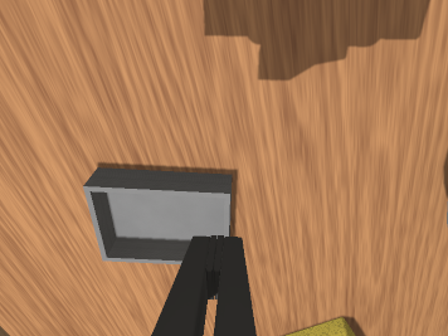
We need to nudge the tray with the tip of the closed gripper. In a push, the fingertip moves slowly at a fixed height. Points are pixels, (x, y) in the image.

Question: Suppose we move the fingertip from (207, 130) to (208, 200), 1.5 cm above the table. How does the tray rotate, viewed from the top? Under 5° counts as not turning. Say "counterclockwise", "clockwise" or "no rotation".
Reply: clockwise
